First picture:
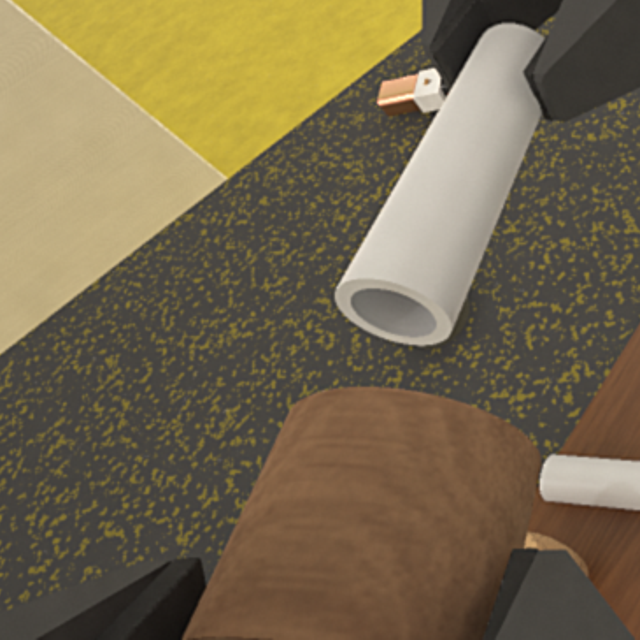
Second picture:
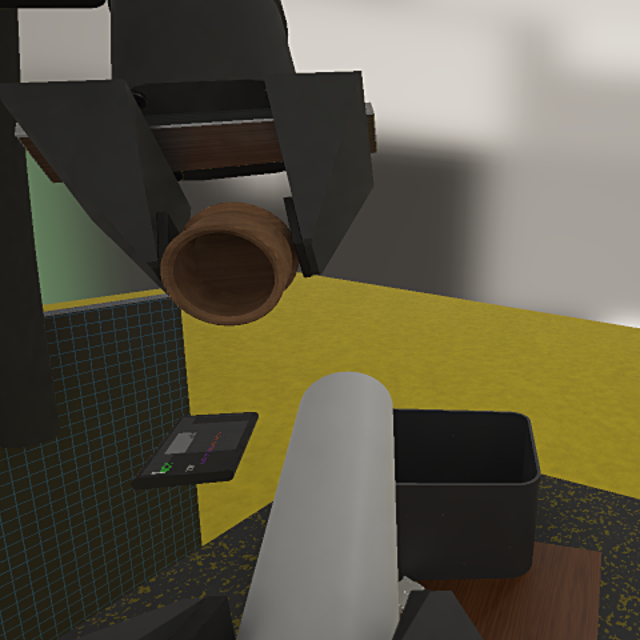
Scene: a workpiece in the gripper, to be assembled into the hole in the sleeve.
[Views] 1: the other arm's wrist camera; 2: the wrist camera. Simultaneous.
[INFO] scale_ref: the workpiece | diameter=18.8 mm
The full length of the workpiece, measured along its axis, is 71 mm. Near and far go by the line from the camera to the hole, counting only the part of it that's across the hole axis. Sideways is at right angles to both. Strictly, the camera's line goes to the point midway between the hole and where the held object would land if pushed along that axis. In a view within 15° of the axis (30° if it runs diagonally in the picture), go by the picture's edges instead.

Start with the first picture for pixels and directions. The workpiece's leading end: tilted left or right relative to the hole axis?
left

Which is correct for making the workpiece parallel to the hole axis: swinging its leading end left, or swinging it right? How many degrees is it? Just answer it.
4° right

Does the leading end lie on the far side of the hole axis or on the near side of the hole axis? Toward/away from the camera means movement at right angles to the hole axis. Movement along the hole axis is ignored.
far side

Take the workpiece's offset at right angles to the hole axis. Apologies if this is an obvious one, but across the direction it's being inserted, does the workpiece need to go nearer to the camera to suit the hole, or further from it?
nearer

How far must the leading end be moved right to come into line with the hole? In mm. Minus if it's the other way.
8

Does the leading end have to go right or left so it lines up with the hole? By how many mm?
8 mm right

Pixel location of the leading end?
(393, 313)

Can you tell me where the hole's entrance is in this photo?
(420, 441)

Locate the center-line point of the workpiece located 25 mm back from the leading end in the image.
(449, 200)

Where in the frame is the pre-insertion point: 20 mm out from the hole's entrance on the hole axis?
(472, 279)

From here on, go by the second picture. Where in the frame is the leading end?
(347, 410)

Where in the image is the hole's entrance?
(224, 276)

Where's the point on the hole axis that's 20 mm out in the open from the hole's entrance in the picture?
(203, 304)

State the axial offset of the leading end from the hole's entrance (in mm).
30

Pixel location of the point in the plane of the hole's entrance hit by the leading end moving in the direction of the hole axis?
(347, 353)

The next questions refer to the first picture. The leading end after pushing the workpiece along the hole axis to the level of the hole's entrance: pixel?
(315, 508)

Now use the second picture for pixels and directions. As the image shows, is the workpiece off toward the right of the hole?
Yes

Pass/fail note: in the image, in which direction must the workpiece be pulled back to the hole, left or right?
Left
